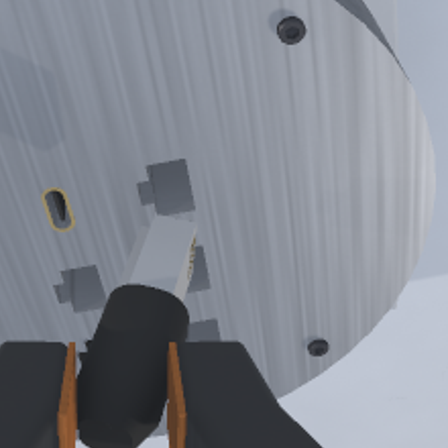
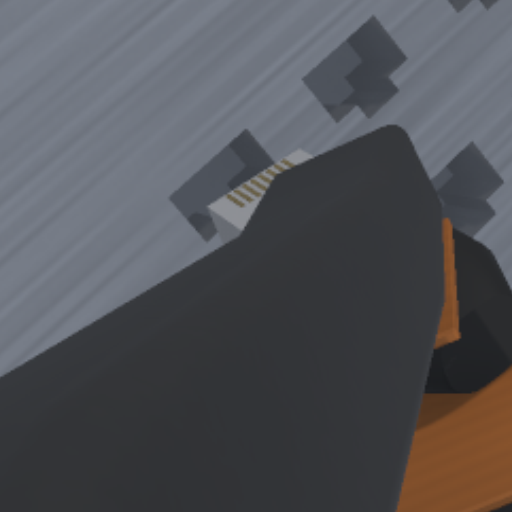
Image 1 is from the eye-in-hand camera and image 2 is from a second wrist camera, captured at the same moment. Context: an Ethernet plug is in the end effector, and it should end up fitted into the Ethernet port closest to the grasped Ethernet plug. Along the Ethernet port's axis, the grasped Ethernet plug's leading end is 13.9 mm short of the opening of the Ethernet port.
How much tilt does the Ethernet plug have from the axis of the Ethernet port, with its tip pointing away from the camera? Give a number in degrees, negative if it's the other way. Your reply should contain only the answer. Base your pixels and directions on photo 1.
-2
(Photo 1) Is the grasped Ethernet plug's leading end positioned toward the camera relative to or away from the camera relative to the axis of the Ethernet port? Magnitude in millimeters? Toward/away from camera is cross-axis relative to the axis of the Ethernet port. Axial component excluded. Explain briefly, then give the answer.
Photo 1: tip at [174, 242], Ethernet port at [171, 188]
Photo 2: tip at [263, 201], Ethernet port at [226, 185]
Let g be the gap along the axis, d the offset away from photo 1's camera, and s the offset to the right in photo 1
s ≈ -0.7 mm
In photo 1 it looks 8.6 mm out along the axis: 0.64 g + 0.76 d = 8.6
In photo 2 it looks 0.8 mm across the axis (down is positive): -0.78 d - 0.62 s = 0.8
Solving: g = 14.0 mm, d = -0.5 mm
Answer: 0.5 mm toward
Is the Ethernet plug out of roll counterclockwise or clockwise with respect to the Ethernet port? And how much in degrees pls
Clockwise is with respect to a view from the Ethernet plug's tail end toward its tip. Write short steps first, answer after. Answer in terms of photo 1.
Across its tip, its midline runs from [148, 236] to [201, 248]
Matched to the Ethernet port, that would run from [148, 240] to [201, 244]
So it's rolled about 12° clockwise
Answer: 12° clockwise
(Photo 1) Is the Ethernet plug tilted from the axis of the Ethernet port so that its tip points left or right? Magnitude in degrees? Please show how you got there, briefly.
Tip at [174, 242]
30 mm back along its center line: [120, 395]
If it were straight, that would be at [195, 393]
The difference has a component of 75.6 px left
At about 7.29 px/mm, that's 75.6 / 7.29 = 10.4 mm
Its tail end leans asin(10.4 / 30) = 20° that way, so its tip points right
Answer: 20° right
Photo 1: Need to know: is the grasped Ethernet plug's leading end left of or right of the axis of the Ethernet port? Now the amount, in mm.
0.7 mm left
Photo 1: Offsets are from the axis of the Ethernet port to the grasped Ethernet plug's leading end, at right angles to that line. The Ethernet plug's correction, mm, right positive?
0.7 mm
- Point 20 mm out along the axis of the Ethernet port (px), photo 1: [183, 271]
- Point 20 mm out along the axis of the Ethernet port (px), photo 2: [281, 197]
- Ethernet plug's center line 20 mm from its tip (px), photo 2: [370, 270]
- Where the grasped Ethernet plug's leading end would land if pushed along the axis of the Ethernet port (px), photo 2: [226, 192]
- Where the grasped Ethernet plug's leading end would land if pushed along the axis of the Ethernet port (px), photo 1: [166, 186]
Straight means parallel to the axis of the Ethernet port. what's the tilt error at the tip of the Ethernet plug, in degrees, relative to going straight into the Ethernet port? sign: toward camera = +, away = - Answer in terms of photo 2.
+17°
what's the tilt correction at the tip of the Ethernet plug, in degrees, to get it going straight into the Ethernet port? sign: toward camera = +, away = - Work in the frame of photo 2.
-17°
